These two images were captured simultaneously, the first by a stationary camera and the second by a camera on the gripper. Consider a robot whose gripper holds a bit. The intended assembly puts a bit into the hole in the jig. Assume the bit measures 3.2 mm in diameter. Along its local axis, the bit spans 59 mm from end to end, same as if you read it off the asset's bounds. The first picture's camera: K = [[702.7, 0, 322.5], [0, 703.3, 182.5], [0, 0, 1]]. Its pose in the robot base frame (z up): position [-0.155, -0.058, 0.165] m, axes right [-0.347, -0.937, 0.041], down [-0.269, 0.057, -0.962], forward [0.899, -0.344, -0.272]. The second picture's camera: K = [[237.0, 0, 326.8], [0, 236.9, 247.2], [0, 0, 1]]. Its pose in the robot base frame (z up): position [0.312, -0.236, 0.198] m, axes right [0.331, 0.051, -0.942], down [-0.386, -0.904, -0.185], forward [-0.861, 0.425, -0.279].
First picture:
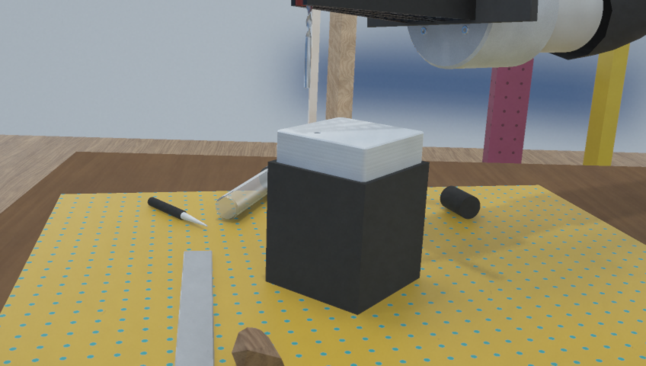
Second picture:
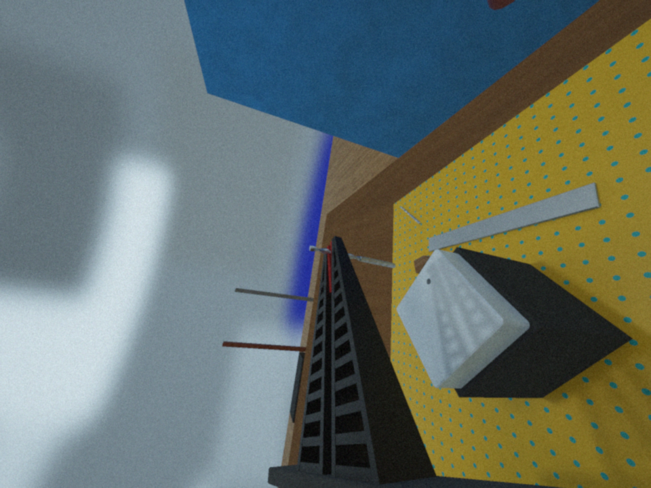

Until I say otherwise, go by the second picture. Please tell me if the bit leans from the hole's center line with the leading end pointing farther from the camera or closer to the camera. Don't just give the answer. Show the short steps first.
Leading end at (394, 265)
50 mm back along its center line: (324, 251)
If it were straight, that would be at (320, 251)
The difference has a component of 2.7 px closer to the camera
At about 0.46 px/mm, that's 2.7 / 0.46 = 5.9 mm
Its back end leans asin(5.9 / 50) = 7° that way, so its leading end points farther from the camera
Answer: Farther
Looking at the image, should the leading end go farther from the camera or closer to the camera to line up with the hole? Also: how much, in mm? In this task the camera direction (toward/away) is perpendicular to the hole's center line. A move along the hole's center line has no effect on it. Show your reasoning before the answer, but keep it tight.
The second picture: leading end at (394, 265), hole at (428, 281)
The first picture: leading end at (307, 88), hole at (317, 132)
Let g be the gap along the axis, d the offset away from the second picture's camera, and s the offset downward in the second picture
s ≈ -6.0 mm
In the second picture it looks 21.5 mm out along the axis: 0.76 g + 0.65 d + 0.01 s = 21.5
In the first picture it looks 22.9 mm out along the axis: 0.98 g - 0.2 d - 0.01 s = 22.9
Solving: g = 24.3 mm, d = 4.8 mm
Answer: Closer, 4.8 mm
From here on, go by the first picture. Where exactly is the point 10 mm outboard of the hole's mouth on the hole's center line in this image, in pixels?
(318, 114)
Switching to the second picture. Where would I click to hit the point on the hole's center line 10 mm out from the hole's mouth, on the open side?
(415, 279)
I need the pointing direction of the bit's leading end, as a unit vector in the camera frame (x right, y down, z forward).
[0.90, 0.20, 0.39]
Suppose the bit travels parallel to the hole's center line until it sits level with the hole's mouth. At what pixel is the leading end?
(425, 271)
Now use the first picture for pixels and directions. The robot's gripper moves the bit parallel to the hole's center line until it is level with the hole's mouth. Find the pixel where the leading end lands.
(305, 133)
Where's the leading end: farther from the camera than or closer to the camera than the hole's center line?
Closer
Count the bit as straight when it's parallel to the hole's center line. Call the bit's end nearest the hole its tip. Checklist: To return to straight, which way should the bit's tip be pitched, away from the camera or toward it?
The tip should be pitched 7° away from the camera.
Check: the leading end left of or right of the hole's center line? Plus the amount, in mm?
Left, 6.3 mm
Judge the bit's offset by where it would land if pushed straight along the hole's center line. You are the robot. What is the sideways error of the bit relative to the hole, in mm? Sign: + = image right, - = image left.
-6.3 mm
